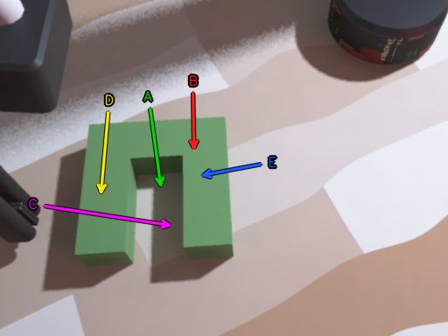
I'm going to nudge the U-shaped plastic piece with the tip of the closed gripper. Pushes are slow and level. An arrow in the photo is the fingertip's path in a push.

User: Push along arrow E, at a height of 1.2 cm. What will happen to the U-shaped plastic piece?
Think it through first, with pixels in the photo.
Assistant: The push goes from (260, 164) to (203, 175).
In the photo, it goes mostly left.
The center of mass is at (159, 181).
The push's line passes through the center of mass.
Pushing left, through the center of mass, slides it with almost no turn.
Answer: It slides along with almost no turn.
